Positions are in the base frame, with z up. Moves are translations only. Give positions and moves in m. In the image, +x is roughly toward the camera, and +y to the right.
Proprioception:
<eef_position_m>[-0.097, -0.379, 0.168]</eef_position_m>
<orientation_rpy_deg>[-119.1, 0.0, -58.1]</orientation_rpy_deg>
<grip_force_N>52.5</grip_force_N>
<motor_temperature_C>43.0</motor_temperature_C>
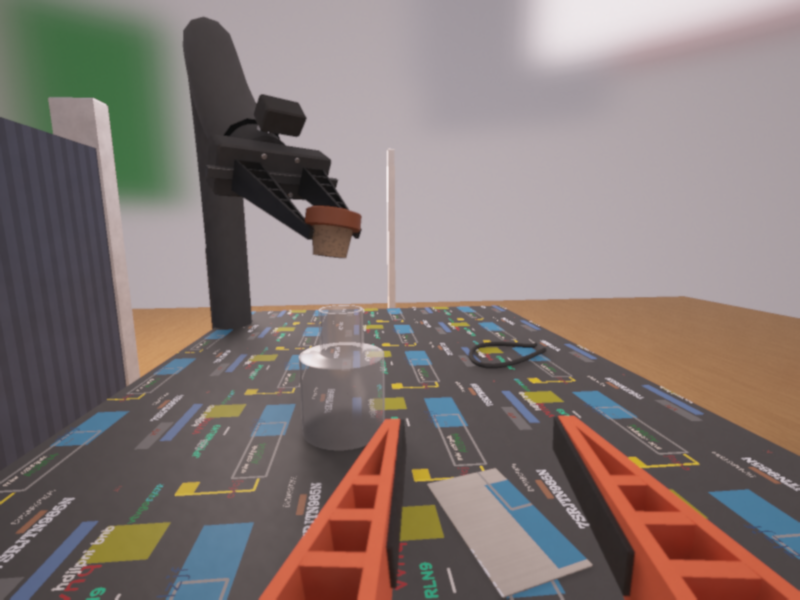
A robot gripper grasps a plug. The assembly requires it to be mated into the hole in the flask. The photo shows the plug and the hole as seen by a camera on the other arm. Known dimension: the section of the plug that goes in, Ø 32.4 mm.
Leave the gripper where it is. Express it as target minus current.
[0.000, 0.000, 0.000]
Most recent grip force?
52.5 N
